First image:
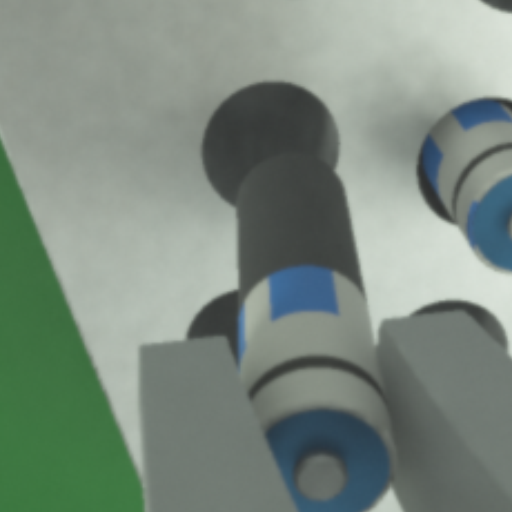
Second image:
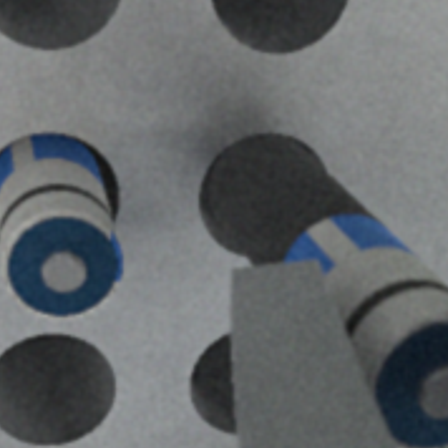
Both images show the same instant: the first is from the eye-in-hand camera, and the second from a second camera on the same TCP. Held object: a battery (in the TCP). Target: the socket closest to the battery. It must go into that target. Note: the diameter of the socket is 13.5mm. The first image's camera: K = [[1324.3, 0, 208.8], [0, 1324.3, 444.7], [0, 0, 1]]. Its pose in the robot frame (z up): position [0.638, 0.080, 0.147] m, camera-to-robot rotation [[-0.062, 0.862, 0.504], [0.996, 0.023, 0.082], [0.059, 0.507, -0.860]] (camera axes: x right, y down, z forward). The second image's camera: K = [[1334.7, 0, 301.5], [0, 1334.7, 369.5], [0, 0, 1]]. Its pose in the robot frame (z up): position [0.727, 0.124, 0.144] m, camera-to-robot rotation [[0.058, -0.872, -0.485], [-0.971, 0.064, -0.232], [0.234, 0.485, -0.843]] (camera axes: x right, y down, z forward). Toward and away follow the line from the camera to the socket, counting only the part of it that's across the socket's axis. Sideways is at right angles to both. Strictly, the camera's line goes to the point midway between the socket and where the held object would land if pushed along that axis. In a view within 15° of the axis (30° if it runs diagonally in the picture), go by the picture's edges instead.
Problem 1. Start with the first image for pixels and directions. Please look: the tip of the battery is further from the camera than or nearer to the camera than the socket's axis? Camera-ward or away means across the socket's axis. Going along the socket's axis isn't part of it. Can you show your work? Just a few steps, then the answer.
The first image: leading end at (291, 203), socket at (270, 150)
The second image: leading end at (261, 185), socket at (265, 197)
Let g be the gap along the axis, d the offset away from the first image's camera, and s the offset to the right in the first image
s ≈ 0.3 mm
In the first image it looks 5.3 mm out along the axis: 0.32 g + 0.95 d = 5.3
In the second image it looks -1.1 mm out along the axis: 0.43 g - 0.9 d - 0.12 s = -1.1
Solving: g = 5.4 mm, d = 3.8 mm
Answer: Further
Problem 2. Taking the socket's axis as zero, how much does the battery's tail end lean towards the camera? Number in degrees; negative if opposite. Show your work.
If it were straight, the battery would be seen about 21° from end-on
It's seen about 24° from end-on
Its tail end leans 24 - 21 = 3° further from the camera, so its leading end points nearer to the camera
Answer: -3
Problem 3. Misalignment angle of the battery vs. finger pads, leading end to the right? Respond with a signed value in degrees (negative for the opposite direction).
9
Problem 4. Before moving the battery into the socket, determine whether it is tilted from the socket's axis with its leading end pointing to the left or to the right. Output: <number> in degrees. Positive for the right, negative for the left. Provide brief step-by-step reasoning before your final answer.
Leading end at (291, 203)
30 mm back along its center line: (308, 364)
If it were straight, that would be at (336, 343)
The difference has a component of 32.8 px to the left
At about 13.26 px/mm, that's 32.8 / 13.26 = 2.5 mm
Its tail end leans asin(2.5 / 30) = 5° that way, so its leading end points to the right
Answer: 5
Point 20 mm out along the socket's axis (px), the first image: (294, 225)
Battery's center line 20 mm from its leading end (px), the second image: (327, 260)
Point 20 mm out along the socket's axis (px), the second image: (313, 283)
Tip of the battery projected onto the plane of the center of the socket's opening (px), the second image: (249, 165)
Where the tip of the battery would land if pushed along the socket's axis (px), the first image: (285, 184)
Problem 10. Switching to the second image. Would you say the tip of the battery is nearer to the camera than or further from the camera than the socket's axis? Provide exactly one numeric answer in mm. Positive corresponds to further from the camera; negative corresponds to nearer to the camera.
-3.8
